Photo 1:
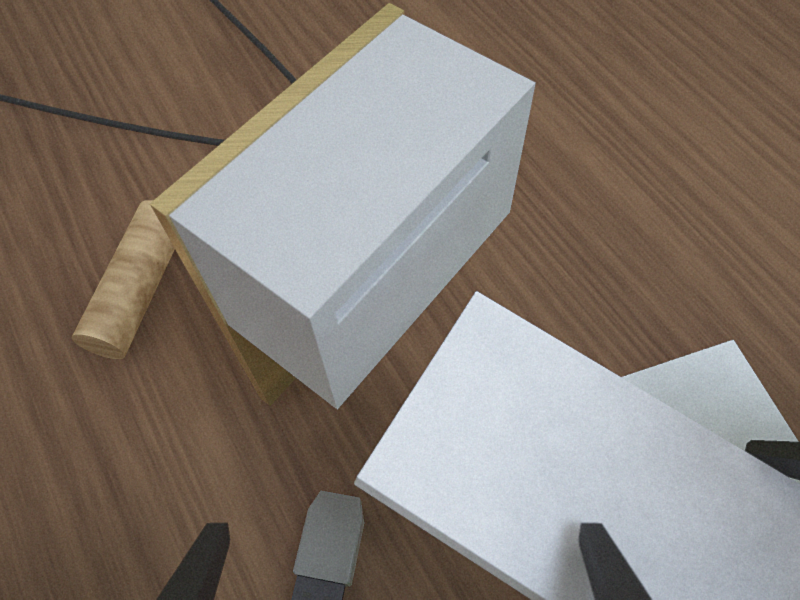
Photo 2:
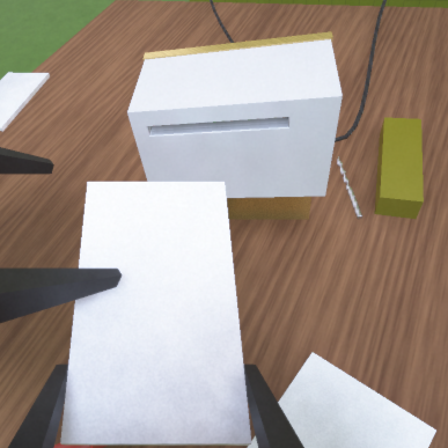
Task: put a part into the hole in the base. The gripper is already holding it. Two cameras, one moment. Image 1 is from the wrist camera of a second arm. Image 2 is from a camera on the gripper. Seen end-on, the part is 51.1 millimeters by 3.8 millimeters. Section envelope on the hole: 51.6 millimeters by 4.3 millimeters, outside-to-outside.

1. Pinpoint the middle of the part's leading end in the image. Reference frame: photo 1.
(420, 378)
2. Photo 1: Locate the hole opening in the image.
(418, 231)
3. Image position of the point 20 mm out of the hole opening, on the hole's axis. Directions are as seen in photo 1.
(498, 281)
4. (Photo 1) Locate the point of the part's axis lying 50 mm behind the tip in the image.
(639, 514)
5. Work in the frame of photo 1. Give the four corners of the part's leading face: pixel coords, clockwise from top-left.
(476, 291), (471, 300), (353, 483), (356, 476)
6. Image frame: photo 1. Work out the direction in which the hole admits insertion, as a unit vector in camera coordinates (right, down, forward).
[-0.78, -0.54, 0.31]
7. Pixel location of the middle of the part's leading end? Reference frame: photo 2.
(156, 184)
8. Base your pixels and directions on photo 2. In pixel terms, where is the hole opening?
(215, 127)
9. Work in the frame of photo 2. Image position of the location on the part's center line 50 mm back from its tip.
(156, 312)
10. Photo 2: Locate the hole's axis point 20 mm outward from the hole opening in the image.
(211, 164)
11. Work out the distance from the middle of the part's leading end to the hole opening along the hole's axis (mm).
17.7 mm
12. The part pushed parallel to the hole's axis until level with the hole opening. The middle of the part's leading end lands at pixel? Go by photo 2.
(162, 153)
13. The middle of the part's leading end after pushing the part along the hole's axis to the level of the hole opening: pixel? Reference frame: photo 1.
(354, 330)
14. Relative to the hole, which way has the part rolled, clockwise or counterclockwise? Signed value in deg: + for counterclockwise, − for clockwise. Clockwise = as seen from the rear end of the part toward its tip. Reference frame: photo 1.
-12
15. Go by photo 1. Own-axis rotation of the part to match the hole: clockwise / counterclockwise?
counterclockwise
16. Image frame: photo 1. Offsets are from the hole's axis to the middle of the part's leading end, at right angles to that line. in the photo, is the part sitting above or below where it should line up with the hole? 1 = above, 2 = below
2
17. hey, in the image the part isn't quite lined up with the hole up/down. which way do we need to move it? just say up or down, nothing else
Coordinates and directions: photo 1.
up
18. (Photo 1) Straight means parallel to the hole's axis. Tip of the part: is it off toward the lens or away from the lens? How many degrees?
Toward the lens, 12°
